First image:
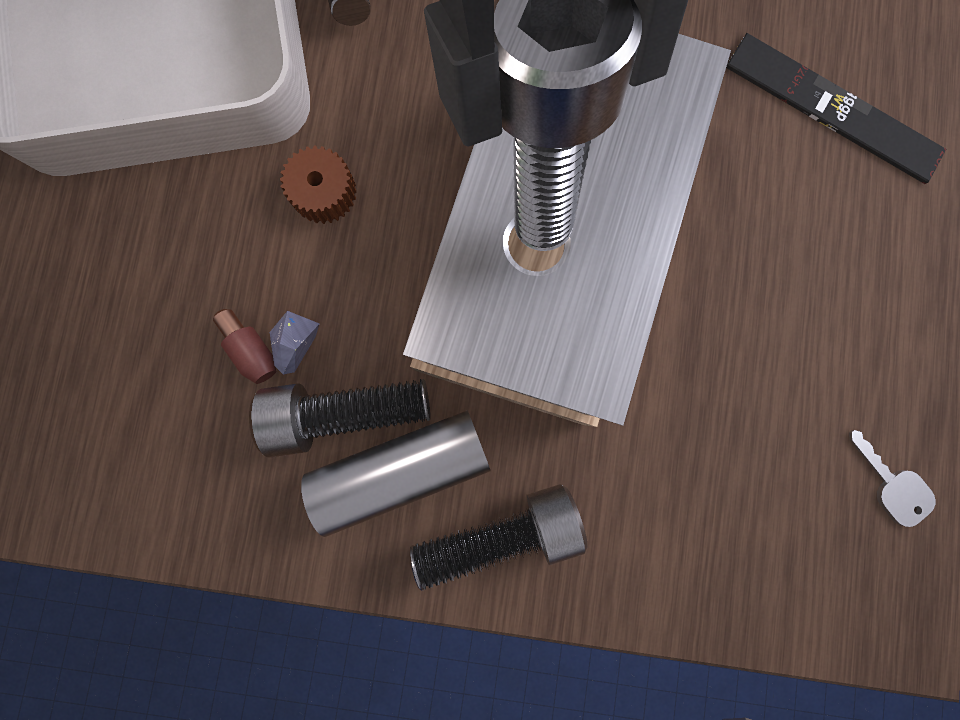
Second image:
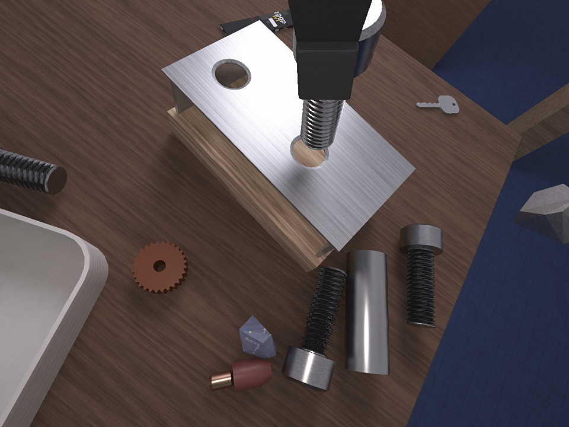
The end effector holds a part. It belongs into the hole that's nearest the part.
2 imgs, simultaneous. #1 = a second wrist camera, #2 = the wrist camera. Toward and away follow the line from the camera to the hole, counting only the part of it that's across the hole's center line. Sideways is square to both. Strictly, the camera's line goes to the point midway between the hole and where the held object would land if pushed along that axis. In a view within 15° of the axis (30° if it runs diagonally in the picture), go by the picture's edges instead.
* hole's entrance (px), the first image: x=536, y=242
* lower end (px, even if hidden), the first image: x=543, y=226
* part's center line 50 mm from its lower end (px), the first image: x=554, y=112
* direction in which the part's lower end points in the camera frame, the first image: [0.07, 0.29, 0.95]
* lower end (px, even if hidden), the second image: x=317, y=136
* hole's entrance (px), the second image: x=309, y=151
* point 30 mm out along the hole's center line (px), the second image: x=326, y=120
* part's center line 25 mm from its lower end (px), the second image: x=322, y=105
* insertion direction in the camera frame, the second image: [-0.21, 0.34, 0.92]
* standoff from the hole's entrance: 15.8 mm
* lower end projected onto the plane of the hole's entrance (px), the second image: x=309, y=150
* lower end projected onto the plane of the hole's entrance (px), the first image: x=537, y=242

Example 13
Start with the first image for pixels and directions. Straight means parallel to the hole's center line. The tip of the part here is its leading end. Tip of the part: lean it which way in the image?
Left

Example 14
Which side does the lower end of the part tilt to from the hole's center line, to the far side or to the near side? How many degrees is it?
near side, 8°

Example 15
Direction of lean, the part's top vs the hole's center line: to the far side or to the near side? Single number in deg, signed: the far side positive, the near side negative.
8

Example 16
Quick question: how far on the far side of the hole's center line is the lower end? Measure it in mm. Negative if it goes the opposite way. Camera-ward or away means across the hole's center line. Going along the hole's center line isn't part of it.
0.3

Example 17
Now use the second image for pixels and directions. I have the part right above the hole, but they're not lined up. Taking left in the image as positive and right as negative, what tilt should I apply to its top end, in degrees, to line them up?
-11°

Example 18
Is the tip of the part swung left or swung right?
It's swung right.
